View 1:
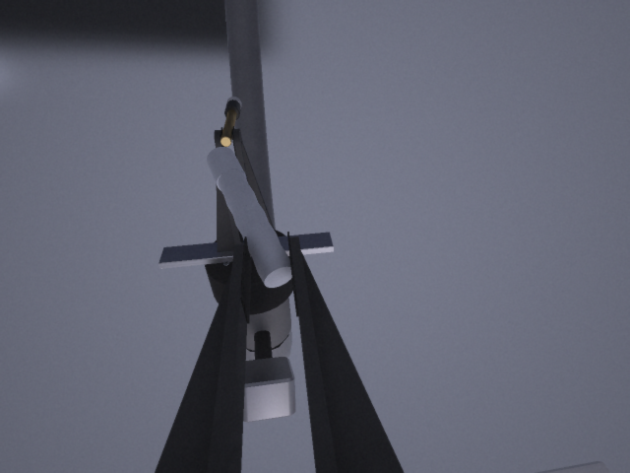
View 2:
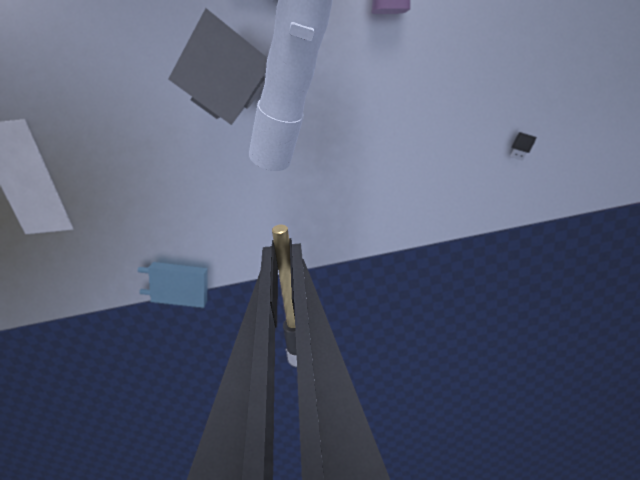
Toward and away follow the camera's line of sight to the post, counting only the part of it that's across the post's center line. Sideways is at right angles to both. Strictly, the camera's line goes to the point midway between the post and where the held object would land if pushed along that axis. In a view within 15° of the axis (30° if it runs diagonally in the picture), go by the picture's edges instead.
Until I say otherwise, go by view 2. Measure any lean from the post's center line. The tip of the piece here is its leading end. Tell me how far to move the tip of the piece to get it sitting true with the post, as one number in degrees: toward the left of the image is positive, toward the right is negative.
-18°

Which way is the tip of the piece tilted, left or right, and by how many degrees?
Left, 18 degrees

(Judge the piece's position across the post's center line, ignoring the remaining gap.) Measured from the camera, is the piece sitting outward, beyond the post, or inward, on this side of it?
Outward

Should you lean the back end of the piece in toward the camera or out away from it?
away
